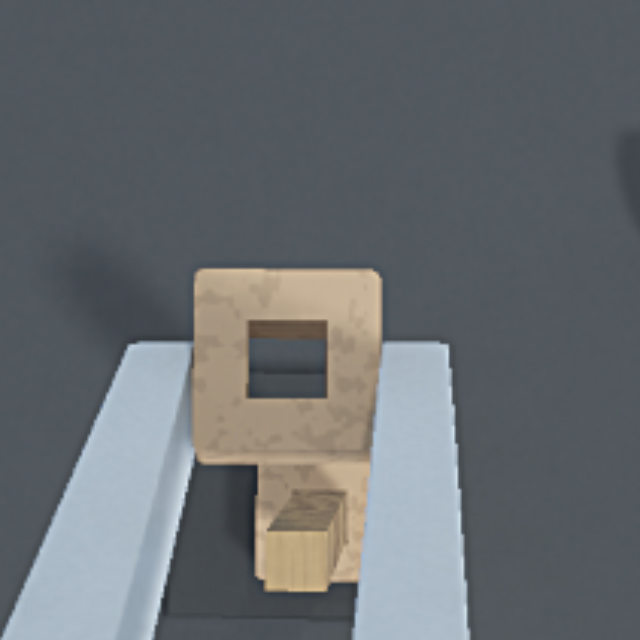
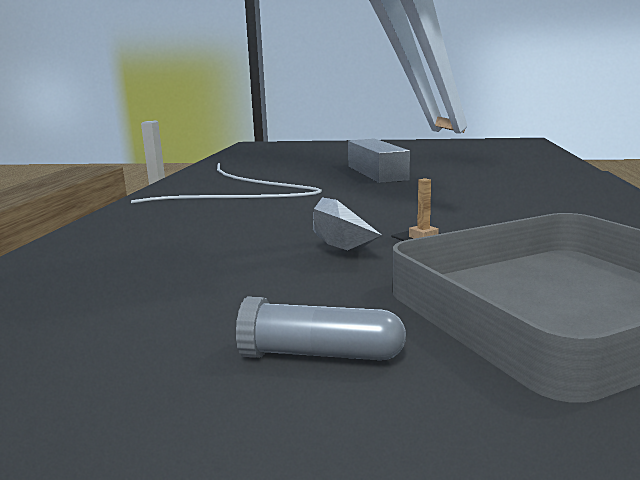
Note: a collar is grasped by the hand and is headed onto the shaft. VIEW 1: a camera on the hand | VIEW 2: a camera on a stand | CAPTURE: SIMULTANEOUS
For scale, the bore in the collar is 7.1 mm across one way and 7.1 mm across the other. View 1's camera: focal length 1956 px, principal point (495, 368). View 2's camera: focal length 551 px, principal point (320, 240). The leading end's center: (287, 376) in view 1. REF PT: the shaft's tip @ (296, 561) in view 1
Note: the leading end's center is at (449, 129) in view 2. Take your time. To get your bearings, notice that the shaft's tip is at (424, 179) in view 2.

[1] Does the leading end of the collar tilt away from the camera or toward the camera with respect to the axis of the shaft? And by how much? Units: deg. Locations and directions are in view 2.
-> toward, 8.2°
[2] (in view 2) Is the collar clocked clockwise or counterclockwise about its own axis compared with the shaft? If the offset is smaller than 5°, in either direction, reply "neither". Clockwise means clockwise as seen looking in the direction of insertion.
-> neither
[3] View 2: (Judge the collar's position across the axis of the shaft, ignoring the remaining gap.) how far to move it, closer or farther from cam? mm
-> closer, 15 mm
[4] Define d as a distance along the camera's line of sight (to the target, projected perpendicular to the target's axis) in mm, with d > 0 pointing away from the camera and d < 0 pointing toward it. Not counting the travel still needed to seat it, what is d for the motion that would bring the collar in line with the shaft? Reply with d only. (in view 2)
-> -15
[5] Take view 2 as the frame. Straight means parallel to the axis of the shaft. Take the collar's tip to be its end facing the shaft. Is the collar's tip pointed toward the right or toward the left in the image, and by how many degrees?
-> Toward the left, 14.0°
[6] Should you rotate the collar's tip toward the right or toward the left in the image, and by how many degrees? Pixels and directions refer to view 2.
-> Toward the right, 14.0°
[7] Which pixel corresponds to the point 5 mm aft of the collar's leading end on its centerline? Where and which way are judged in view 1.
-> (287, 364)
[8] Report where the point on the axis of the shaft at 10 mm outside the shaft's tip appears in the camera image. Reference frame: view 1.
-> (288, 575)
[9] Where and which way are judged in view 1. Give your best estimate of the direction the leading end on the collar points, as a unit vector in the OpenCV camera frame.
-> [-0.10, 0.22, 0.97]
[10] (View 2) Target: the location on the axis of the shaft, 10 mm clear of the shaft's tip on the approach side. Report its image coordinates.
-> (425, 166)
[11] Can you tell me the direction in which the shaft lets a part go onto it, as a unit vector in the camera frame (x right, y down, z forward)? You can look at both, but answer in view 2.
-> [0.03, 0.95, 0.30]
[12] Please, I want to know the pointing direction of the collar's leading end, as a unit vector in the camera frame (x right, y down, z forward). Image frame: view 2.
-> [-0.23, 0.95, 0.21]
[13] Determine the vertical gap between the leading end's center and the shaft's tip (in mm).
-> 35 mm
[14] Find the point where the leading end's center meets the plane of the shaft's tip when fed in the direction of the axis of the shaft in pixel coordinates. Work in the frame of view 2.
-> (447, 175)
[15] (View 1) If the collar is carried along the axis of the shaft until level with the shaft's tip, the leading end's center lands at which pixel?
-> (315, 359)
